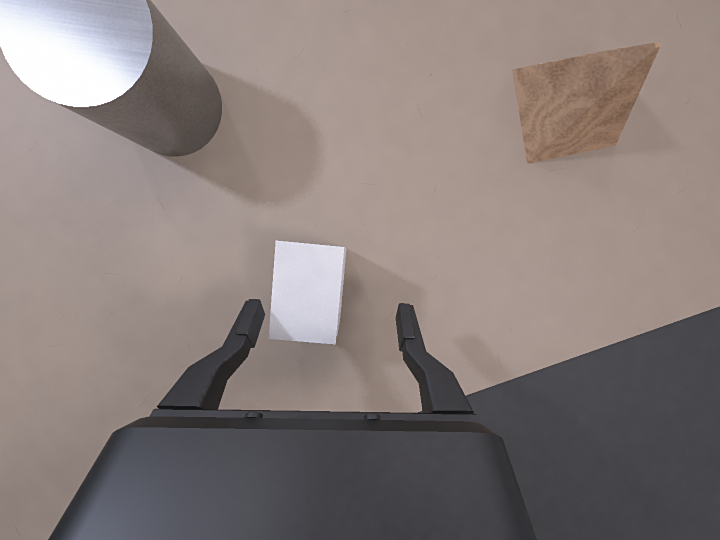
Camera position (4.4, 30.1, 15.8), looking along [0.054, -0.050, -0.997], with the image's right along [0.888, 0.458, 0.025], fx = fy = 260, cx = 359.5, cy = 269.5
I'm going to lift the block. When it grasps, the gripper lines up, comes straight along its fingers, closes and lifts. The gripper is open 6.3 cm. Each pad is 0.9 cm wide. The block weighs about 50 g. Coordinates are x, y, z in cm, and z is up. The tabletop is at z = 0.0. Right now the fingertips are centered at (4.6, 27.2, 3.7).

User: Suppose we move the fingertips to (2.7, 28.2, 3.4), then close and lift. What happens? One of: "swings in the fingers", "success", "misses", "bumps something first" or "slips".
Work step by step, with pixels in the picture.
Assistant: Open fingertips: (237, 268) and (369, 272)
Their height above the table: 3.4 cm
Way in: clear.
The fingers overlap it by 1.1 cm from their tips.
Width at the pads: 3.1 cm
Once gripped, the pads press on it head-on.
Weight: about 50 g
Center of mass: (312, 287)
The pads can hold that.
Answer: success
